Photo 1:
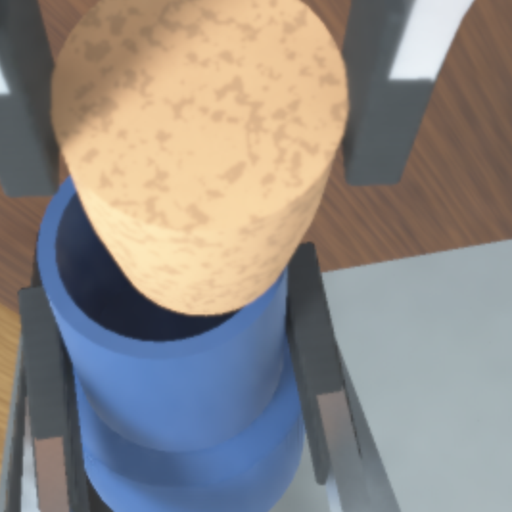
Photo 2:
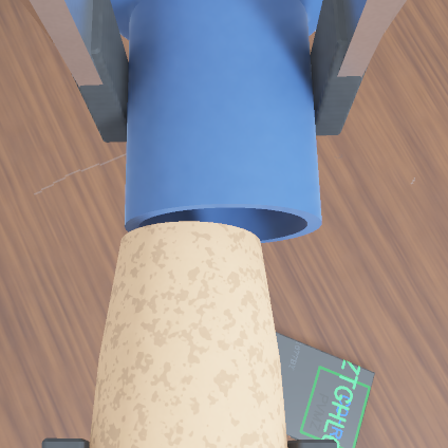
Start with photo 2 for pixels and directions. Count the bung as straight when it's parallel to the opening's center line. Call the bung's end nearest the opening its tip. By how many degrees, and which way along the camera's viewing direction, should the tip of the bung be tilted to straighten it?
7° toward the camera

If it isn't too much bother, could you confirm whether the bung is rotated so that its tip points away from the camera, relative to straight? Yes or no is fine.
Yes

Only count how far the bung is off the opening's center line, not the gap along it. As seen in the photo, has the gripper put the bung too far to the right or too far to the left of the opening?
It has put it too far to the left.

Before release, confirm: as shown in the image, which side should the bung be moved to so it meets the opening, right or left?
Right
